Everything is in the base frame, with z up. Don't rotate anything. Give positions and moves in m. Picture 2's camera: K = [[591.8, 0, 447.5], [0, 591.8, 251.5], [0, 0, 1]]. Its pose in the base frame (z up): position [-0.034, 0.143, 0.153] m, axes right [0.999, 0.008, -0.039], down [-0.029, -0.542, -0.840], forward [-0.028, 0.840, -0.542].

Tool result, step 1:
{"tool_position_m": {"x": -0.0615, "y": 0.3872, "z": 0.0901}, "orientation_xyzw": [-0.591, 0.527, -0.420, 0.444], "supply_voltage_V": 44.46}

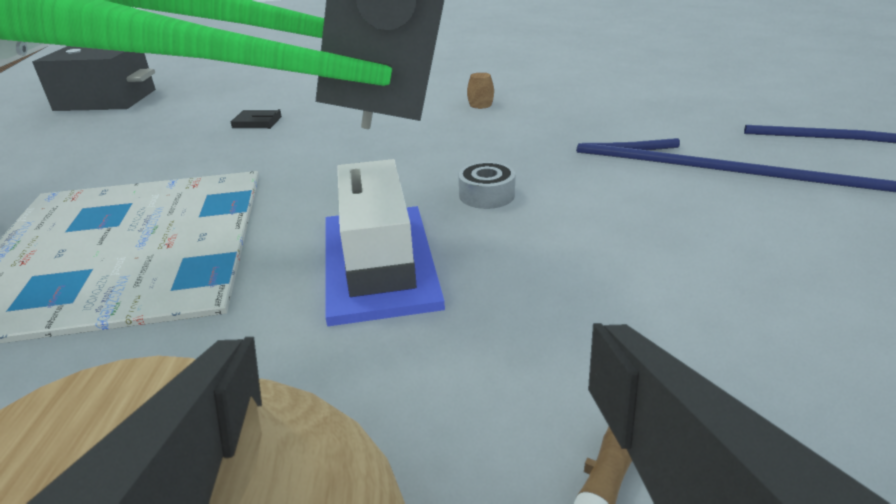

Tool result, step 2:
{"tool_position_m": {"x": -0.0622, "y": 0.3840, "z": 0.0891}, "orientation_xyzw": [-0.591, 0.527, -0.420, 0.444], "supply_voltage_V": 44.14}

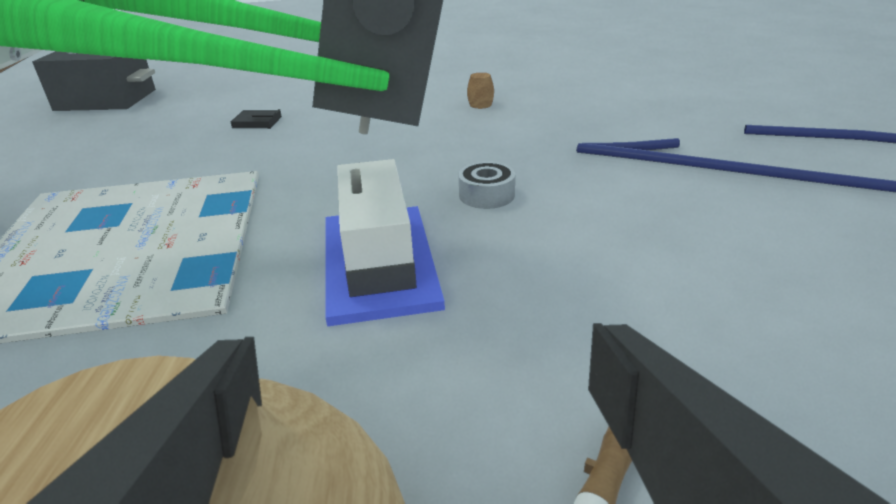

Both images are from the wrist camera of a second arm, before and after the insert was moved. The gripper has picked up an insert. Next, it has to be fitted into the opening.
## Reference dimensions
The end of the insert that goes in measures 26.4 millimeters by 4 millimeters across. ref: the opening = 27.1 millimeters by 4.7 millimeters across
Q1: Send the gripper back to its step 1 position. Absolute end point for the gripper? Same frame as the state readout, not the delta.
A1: {"x": -0.0615, "y": 0.3872, "z": 0.0901}
